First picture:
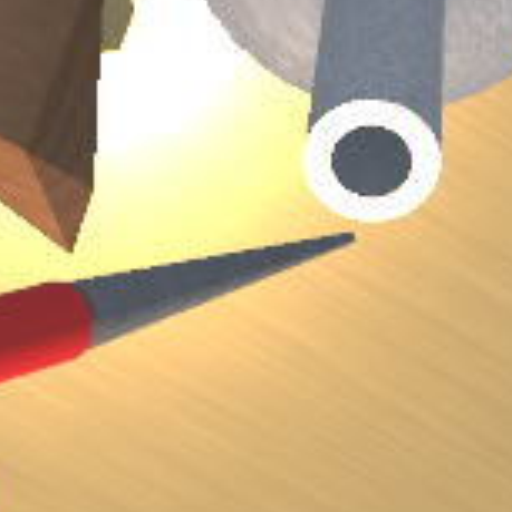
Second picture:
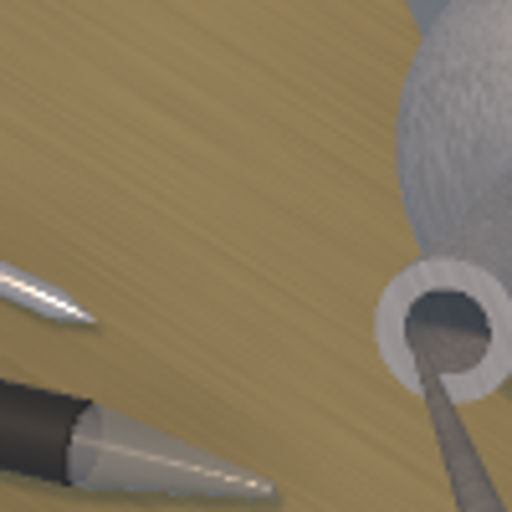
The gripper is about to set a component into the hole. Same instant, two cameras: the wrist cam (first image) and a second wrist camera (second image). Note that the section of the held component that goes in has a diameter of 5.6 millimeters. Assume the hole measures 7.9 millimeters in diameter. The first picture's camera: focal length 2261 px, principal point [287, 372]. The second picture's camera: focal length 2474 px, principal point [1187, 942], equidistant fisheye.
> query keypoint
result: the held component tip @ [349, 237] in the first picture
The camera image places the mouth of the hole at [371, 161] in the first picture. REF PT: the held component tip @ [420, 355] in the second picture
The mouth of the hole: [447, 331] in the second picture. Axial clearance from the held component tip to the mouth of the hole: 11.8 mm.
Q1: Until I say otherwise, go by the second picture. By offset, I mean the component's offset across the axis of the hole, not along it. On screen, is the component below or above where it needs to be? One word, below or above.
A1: above

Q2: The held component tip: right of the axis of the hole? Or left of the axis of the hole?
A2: right

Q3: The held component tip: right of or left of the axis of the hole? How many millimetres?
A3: 1.5 mm right

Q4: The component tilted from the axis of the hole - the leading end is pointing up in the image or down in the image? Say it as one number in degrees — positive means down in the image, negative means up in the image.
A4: -17
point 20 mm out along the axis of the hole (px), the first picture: [362, 266]
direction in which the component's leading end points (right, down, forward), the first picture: [0.51, -0.19, 0.84]
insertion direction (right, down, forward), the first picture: [0.07, -0.55, 0.83]
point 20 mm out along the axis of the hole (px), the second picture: [374, 410]
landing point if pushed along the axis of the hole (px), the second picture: [461, 311]
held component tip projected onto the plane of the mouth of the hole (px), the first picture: [355, 177]

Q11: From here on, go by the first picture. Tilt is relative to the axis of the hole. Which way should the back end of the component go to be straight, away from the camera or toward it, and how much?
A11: Away from the camera, 18 degrees.

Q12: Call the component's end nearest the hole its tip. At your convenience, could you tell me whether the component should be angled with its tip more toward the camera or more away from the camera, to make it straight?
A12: Toward
